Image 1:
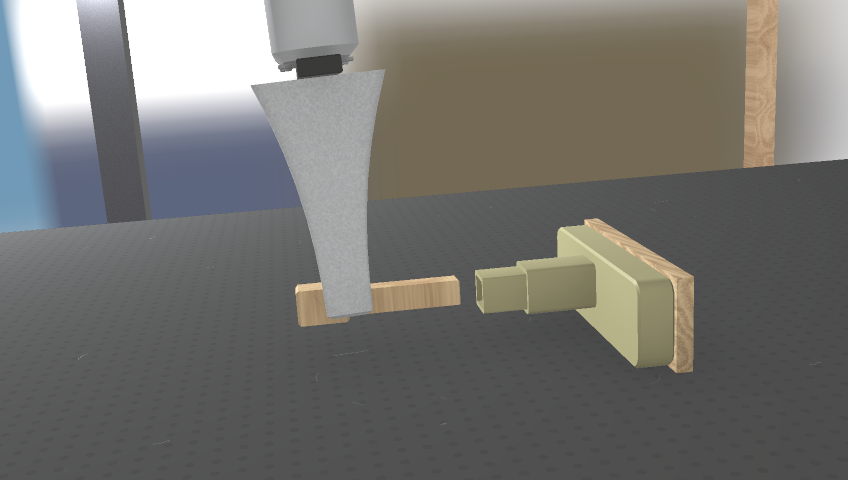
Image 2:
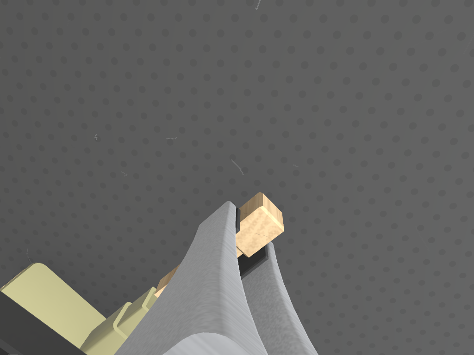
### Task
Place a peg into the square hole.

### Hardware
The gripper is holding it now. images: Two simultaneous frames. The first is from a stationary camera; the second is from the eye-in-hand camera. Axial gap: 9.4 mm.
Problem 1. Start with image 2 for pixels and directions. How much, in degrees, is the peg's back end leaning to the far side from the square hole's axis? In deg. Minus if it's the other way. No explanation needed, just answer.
0
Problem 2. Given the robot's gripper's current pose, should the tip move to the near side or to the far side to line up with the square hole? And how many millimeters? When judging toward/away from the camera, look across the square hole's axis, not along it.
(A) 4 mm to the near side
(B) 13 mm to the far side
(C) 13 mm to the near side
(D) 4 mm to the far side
D
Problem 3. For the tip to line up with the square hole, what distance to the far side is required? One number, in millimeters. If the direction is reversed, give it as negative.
4
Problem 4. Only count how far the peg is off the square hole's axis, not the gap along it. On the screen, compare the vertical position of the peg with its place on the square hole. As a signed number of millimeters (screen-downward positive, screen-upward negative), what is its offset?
-3 mm
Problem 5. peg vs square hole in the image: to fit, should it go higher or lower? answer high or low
low
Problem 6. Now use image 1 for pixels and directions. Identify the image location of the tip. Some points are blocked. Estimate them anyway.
(458, 289)
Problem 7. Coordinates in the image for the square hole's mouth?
(479, 291)
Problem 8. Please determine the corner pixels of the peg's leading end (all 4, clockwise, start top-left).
(455, 276), (459, 281), (460, 303), (456, 298)
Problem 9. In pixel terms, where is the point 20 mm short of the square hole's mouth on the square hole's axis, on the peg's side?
(431, 296)
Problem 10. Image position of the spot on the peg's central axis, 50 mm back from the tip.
(334, 301)
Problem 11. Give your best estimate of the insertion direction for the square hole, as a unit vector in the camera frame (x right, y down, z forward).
[0.99, -0.09, 0.13]
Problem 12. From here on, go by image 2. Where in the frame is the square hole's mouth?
(158, 306)
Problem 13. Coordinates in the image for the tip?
(164, 294)
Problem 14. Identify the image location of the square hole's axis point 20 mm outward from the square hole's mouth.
(187, 283)
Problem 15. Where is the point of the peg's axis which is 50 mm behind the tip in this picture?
(245, 230)
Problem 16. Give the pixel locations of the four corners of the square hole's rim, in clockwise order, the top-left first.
(154, 290), (170, 306), (163, 322), (145, 306)
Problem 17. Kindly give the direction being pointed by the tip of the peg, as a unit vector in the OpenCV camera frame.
[-0.73, 0.62, 0.29]
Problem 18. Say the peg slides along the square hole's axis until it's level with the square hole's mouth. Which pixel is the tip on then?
(151, 305)
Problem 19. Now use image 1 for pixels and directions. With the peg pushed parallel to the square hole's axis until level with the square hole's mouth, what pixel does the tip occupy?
(480, 287)
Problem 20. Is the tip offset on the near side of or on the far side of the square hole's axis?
near side
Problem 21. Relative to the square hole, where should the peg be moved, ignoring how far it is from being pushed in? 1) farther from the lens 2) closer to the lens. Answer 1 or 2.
1
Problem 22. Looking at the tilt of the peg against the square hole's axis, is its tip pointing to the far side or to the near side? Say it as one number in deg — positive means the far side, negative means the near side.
0
